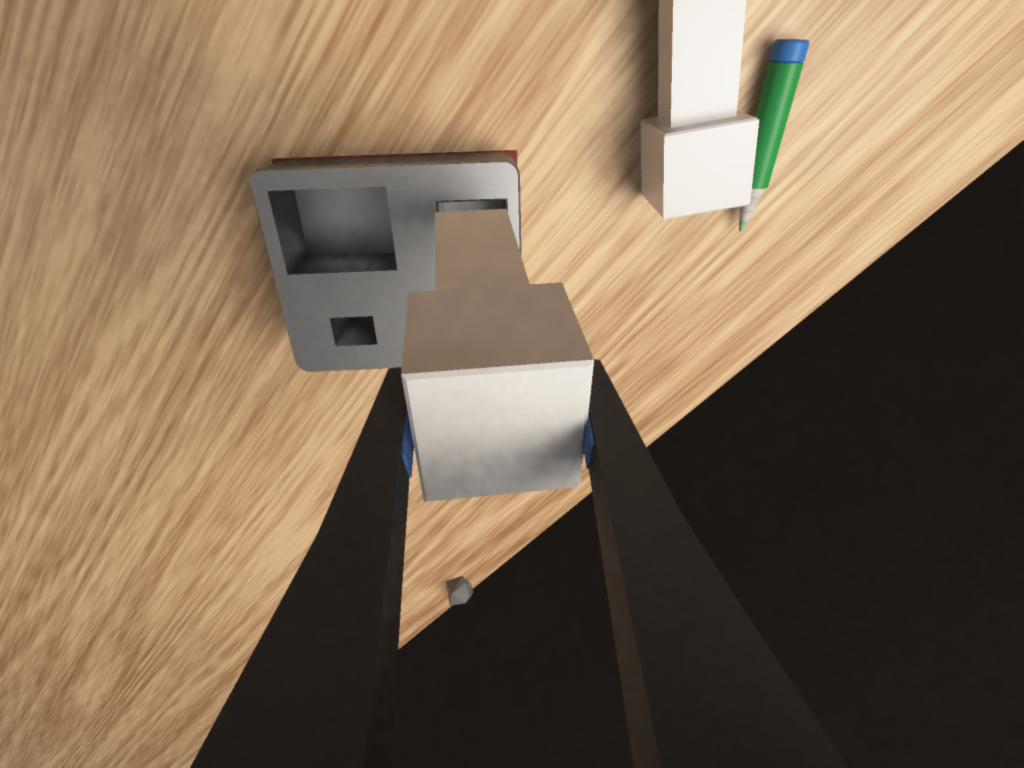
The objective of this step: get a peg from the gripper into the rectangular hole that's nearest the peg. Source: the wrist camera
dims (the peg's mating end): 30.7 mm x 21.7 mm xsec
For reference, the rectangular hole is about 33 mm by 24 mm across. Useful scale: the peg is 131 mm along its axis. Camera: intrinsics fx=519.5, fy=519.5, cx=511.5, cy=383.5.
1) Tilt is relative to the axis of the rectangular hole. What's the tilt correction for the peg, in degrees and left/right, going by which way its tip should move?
4° right

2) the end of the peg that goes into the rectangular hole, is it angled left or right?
left

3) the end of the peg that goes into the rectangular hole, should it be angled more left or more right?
right

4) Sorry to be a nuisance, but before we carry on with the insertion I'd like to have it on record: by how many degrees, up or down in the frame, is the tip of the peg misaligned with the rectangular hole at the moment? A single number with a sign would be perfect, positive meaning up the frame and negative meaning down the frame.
+9°

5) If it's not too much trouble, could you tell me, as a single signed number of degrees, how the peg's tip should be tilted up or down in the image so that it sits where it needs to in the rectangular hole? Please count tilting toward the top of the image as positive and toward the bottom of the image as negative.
-9°

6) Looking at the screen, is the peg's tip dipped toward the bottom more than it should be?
No

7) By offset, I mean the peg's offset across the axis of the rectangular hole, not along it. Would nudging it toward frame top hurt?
Yes

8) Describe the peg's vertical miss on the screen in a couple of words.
Too far up
